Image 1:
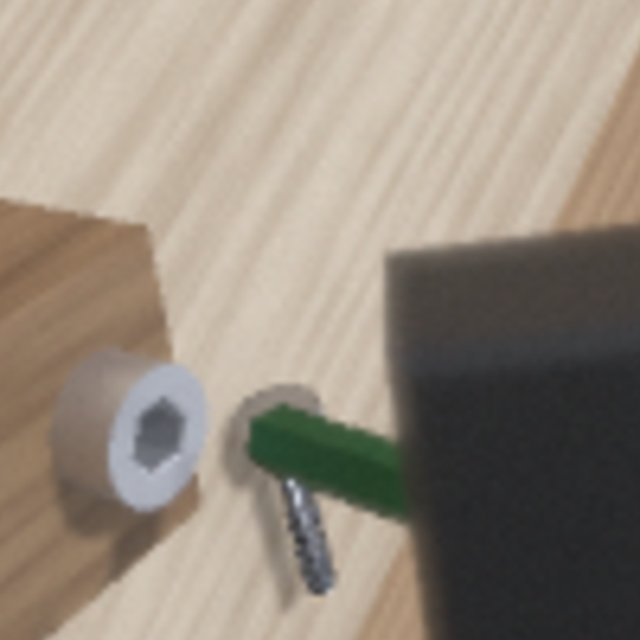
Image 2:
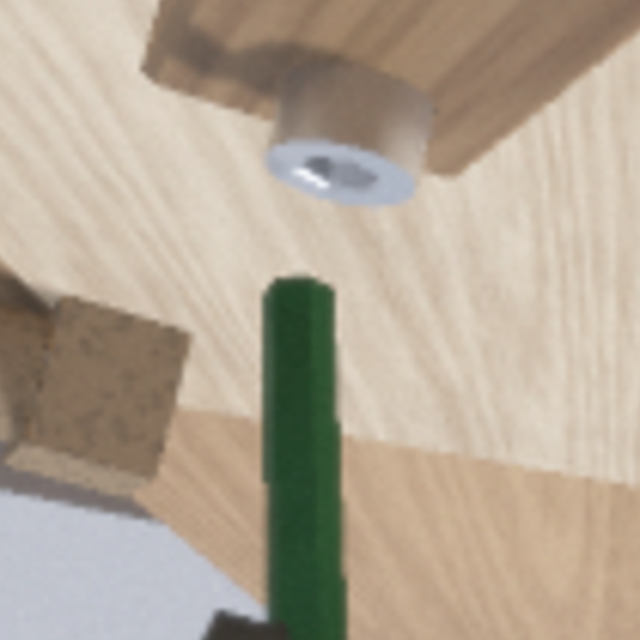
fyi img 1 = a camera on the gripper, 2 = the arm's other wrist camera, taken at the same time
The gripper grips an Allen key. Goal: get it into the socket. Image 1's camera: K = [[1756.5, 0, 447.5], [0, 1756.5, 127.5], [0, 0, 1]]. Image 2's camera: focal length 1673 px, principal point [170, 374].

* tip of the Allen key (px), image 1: [272, 437]
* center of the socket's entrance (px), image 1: [160, 436]
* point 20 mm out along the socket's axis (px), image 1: [338, 484]
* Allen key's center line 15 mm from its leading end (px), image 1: [372, 472]
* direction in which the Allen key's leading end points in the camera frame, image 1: [-0.63, -0.06, 0.77]
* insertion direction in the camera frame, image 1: [-0.84, -0.11, 0.53]
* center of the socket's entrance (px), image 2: [339, 175]
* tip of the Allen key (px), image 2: [297, 289]
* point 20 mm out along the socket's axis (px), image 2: [286, 394]
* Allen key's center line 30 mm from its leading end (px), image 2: [306, 617]
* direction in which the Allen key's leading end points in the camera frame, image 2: [0.01, -0.89, 0.46]
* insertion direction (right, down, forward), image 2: [0.24, -0.94, 0.24]
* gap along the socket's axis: 9.7 mm
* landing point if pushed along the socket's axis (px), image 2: [322, 188]
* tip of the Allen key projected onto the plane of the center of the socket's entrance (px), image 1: [189, 416]

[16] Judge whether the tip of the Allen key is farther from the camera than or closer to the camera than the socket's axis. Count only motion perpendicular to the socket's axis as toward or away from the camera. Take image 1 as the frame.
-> farther

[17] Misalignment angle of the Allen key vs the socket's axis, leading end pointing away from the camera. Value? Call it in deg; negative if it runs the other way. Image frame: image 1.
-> 19

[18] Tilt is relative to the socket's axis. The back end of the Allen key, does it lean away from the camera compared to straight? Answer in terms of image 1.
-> No
